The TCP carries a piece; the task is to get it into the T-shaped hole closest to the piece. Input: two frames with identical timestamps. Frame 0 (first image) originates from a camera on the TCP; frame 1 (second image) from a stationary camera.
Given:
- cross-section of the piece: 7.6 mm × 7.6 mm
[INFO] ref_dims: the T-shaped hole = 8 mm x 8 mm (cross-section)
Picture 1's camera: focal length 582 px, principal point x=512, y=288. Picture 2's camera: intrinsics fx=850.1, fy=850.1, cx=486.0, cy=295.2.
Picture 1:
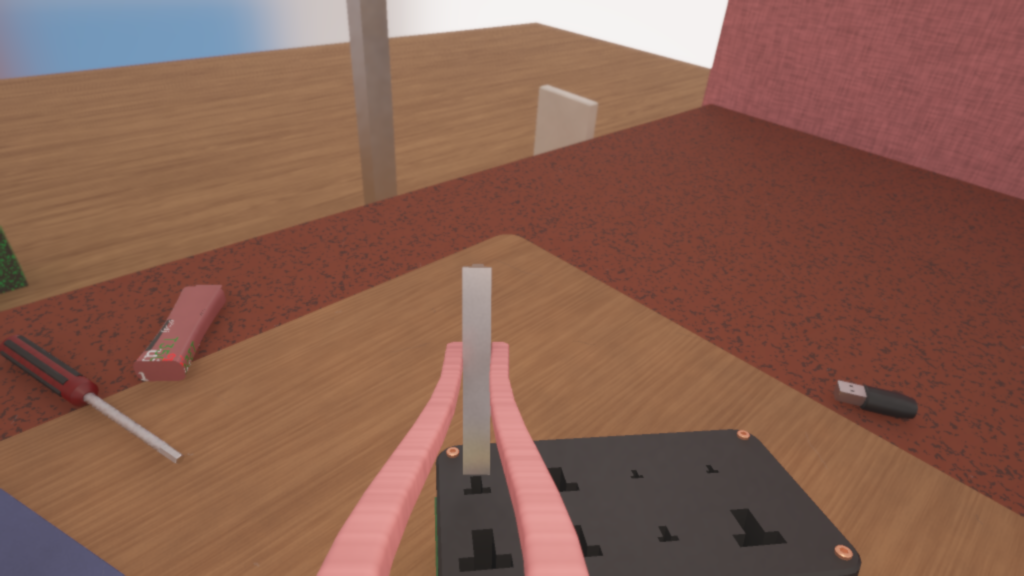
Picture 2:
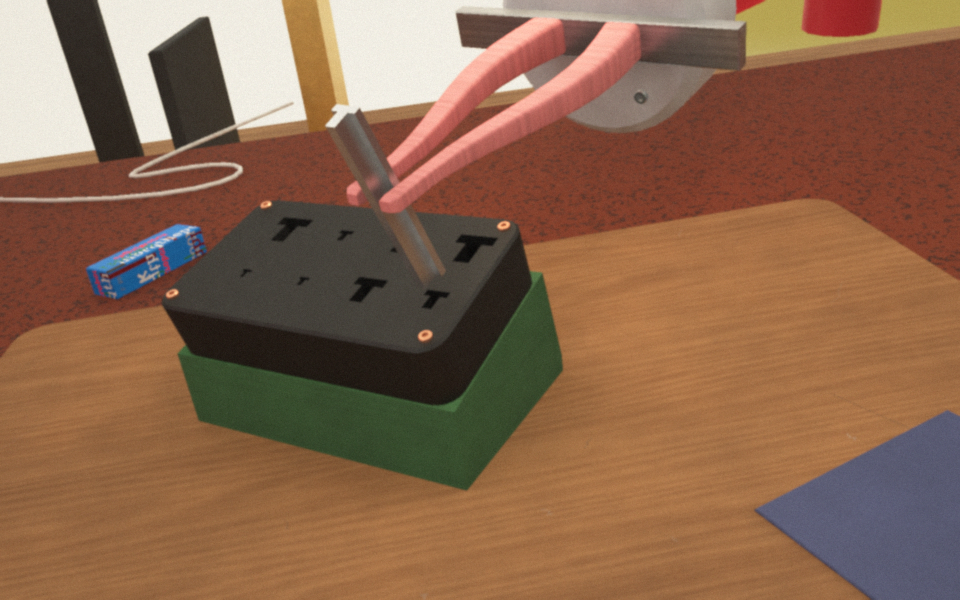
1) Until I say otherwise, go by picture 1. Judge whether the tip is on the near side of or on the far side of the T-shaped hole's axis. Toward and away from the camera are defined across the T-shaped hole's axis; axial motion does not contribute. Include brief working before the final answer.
Picture 1: tip at x=477, y=468, T-shaped hole at x=476, y=484
Picture 2: tip at x=428, y=278, T-shaped hole at x=432, y=299
Let g be the gap along the axis, d the offset away from picture 1's camera, and s the offset to the right in picture 1
s ≈ 0.1 mm
In picture 1 it looks 4.6 mm out along the axis: 0.77 g + 0.64 d = 4.6
In picture 2 it looks 6.2 mm out along the axis: 0.8 g - 0.41 d + 0.42 s = 6.2
Solving: g = 7.0 mm, d = -1.3 mm
Answer: near side
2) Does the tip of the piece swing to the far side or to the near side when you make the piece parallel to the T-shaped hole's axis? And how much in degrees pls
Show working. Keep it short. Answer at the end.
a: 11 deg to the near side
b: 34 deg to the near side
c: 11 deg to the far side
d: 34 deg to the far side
Tip at x=477, y=468
50 mm back along its center line: x=477, y=299
If it were straight, that would be at x=478, y=310
The difference has a component of 13.6 px to the far side
At about 1.44 px/mm, that's 13.6 / 1.44 = 9.4 mm
Its rear end leans asin(9.4 / 50) = 11° that way, so its tip points to the near side
Answer: c
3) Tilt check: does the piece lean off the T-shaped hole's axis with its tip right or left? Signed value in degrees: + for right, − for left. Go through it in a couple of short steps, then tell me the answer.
Tip at x=477, y=468
50 mm back along its center line: x=477, y=299
If it were straight, that would be at x=478, y=310
The difference has a component of 1.3 px left
At about 3.74 px/mm, that's 1.3 / 3.74 = 0.3 mm
Its rear end leans asin(0.3 / 50) = 0° that way
Answer: 0
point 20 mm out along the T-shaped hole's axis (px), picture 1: x=477, y=427
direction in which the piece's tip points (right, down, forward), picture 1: [-0.01, 0.98, 0.17]
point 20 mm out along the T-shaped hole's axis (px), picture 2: x=413, y=244
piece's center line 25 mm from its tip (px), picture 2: x=394, y=217
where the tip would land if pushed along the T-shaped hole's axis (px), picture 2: x=434, y=296
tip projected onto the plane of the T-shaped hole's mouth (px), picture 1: x=476, y=487
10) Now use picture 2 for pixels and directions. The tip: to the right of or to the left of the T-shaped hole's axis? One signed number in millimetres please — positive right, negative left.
0.9
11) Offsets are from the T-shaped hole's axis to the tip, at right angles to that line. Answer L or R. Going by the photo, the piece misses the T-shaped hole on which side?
R
